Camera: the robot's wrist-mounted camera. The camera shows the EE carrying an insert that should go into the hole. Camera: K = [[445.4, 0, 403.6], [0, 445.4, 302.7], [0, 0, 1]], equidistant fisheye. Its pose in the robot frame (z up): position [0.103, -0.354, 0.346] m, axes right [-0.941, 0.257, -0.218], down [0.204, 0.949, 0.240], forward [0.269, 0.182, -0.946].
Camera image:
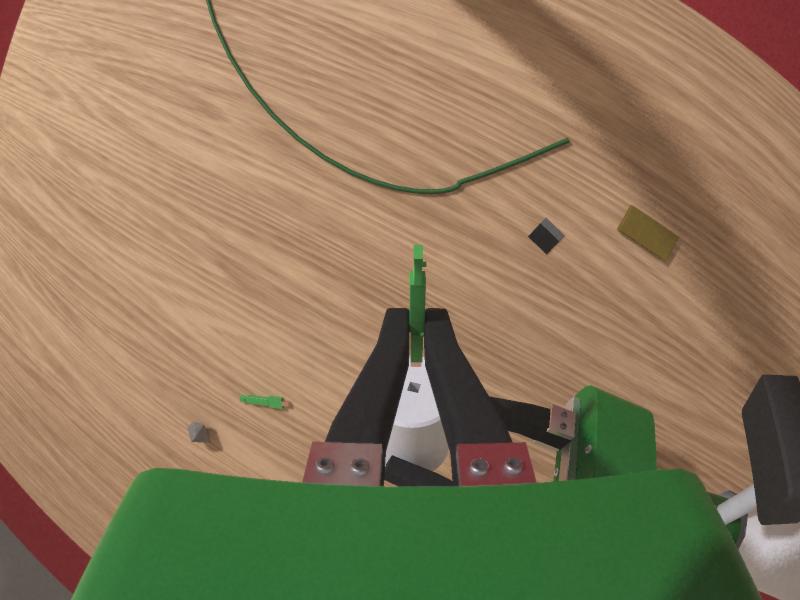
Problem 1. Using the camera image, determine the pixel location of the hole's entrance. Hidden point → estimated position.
[414, 387]
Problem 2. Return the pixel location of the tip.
[416, 363]
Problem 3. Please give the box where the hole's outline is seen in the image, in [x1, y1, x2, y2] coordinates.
[406, 381, 421, 393]
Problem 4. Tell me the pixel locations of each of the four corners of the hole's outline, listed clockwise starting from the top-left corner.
[410, 381], [421, 384], [418, 393], [406, 390]
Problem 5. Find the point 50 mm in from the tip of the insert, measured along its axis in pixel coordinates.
[417, 268]
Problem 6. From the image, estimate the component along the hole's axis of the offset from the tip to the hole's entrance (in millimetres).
13.9 mm
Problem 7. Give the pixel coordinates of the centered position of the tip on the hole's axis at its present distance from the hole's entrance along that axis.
[414, 367]
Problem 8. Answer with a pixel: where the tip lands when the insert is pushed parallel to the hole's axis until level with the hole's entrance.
[415, 383]
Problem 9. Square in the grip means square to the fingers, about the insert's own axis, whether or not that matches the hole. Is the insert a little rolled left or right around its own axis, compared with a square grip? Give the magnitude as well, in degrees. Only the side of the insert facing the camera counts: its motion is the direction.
Unclear from this view: probably between 4° left and 25° right. I'd look again from closer, or from another side.
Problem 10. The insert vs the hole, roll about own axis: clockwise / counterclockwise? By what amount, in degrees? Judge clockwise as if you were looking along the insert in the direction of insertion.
Can't tell exactly from this view: somewhere between 5° clockwise and 25° counterclockwise. A closer look or another angle would help.
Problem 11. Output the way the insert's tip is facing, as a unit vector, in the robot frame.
[0.33, 0.83, -0.46]
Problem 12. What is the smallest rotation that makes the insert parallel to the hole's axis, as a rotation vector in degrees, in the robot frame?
[0, 0, 0]
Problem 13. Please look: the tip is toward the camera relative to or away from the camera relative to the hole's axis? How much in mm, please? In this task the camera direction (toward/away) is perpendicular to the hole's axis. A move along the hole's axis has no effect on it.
Away, 2.0 mm
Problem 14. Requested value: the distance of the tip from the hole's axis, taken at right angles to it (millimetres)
2.1 mm
